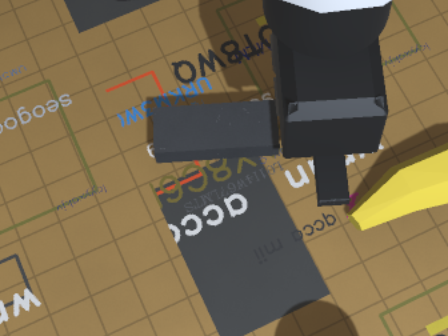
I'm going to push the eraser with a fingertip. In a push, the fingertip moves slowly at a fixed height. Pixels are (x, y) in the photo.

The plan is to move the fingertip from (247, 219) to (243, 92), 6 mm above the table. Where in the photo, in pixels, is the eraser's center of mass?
(216, 131)

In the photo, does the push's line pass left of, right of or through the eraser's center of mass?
Right of it

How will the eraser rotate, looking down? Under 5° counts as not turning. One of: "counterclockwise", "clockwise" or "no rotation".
counterclockwise
